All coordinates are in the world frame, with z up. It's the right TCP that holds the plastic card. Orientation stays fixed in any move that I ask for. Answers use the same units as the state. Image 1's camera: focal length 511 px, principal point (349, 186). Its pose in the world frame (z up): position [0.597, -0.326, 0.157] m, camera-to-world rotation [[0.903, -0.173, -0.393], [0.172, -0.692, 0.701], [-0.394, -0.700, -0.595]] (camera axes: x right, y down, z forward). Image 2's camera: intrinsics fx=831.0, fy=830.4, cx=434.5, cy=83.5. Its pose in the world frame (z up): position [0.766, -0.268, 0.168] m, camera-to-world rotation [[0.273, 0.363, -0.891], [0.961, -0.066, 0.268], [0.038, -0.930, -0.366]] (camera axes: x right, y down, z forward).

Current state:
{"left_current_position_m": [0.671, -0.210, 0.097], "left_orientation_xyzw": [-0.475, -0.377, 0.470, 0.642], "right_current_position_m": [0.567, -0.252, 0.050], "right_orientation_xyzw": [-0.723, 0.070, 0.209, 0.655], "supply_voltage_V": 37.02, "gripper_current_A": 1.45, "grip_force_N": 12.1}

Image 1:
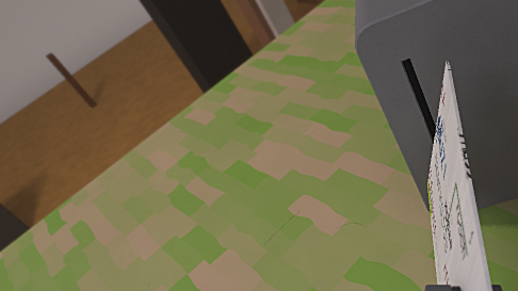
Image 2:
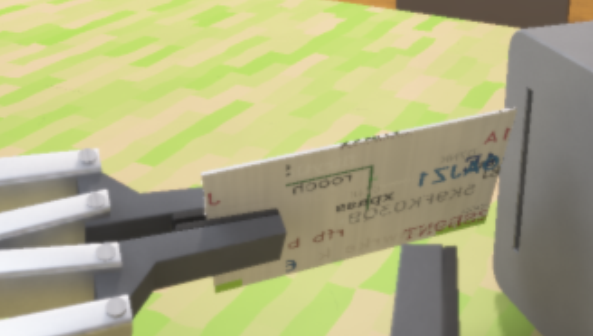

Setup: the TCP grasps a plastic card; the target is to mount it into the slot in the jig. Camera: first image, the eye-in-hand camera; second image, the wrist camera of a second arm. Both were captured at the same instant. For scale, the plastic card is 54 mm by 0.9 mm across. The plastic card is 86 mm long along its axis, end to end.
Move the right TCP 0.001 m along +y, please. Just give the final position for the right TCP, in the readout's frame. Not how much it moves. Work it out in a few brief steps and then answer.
Now at [0.567, -0.252, 0.050]
Move by [0.000, 0.001, 0.000]
x: 0.567 + 0.000 = 0.567
y: -0.252 + 0.001 = -0.251
z: 0.050 + 0.000 = 0.050
Answer: [0.567, -0.251, 0.050]
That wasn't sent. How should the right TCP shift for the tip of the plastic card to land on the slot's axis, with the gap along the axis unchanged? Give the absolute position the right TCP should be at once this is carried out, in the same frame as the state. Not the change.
[0.565, -0.252, 0.045]
